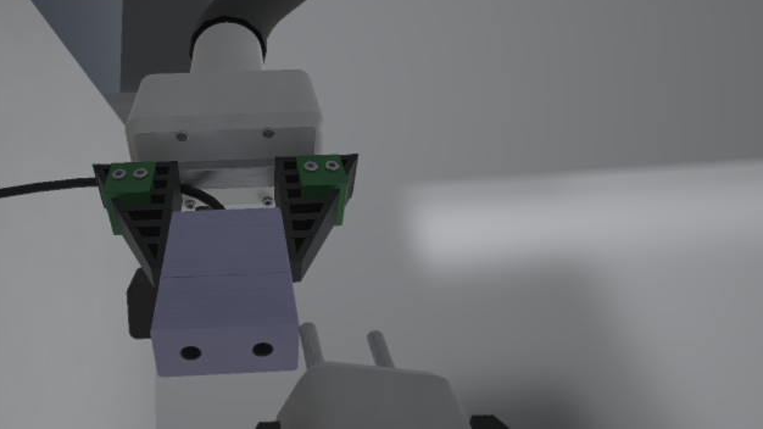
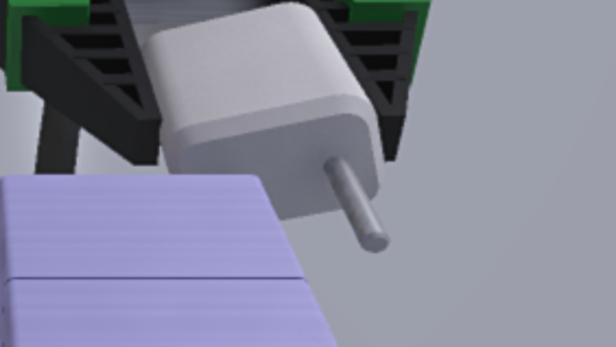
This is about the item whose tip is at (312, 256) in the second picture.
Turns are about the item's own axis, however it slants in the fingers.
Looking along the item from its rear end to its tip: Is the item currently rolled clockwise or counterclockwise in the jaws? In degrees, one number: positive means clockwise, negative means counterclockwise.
19
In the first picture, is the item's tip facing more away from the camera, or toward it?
Away
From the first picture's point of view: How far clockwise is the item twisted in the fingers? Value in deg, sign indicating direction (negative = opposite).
19
